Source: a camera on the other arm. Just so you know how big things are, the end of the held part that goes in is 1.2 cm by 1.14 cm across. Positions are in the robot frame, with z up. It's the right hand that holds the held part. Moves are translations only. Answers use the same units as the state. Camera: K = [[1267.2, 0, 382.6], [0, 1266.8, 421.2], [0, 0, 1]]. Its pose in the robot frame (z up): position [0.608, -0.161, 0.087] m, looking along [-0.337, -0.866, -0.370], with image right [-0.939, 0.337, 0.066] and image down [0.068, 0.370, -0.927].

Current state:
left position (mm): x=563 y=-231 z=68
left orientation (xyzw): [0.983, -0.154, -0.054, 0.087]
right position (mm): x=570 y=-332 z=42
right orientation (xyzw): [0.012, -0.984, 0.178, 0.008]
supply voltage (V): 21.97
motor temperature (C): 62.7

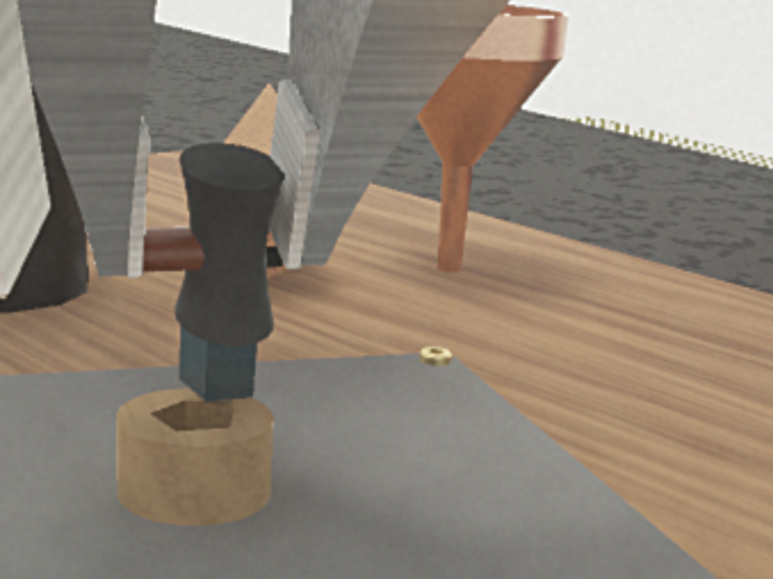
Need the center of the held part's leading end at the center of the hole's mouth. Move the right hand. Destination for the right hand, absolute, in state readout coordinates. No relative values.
x=575 y=-327 z=39

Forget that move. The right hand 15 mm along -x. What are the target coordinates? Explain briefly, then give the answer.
Now at x=570 y=-332 z=42
Move by x=-15 y=0 z=0
x: 570 - 15 = 555
y: -332 + 0 = -332
z: 42 + 0 = 42
Final answer: x=555 y=-332 z=42
